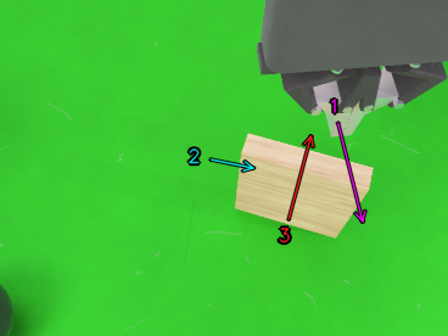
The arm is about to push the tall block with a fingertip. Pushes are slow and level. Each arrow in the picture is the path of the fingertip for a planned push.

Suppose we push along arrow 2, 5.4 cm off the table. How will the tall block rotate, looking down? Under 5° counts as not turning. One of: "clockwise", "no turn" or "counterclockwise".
no turn

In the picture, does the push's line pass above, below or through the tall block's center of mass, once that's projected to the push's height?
Through it

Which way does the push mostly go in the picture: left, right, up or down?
right

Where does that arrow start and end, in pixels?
From (210, 159) to (253, 168)
